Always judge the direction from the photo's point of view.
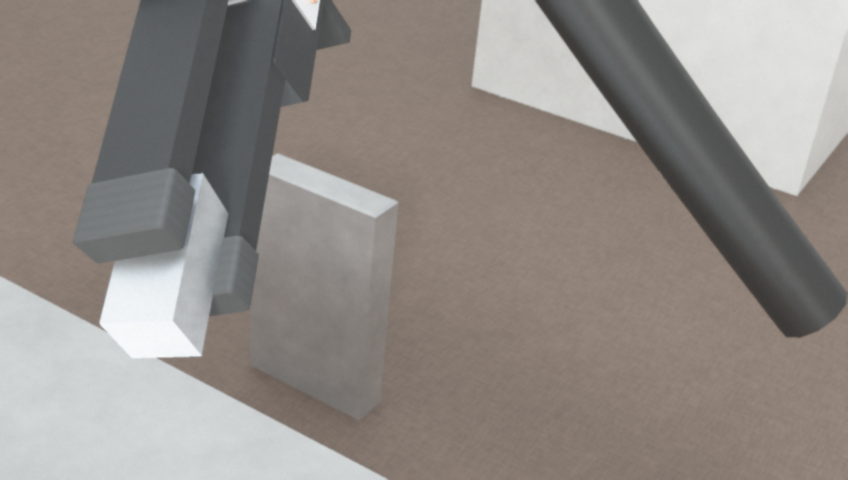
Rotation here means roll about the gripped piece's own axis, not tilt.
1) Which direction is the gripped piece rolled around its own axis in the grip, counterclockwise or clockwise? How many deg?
10 deg clockwise
